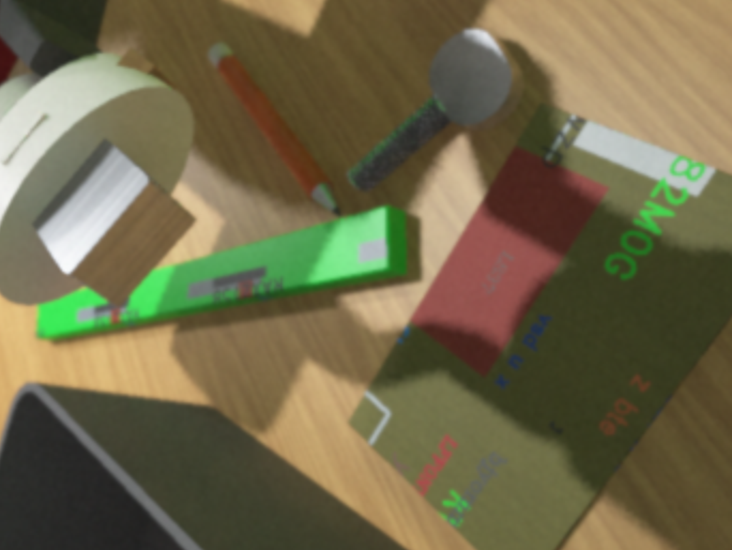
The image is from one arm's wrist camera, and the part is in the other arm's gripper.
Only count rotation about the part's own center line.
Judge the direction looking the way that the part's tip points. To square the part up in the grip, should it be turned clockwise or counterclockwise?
clockwise

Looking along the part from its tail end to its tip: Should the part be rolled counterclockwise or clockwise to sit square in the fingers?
clockwise
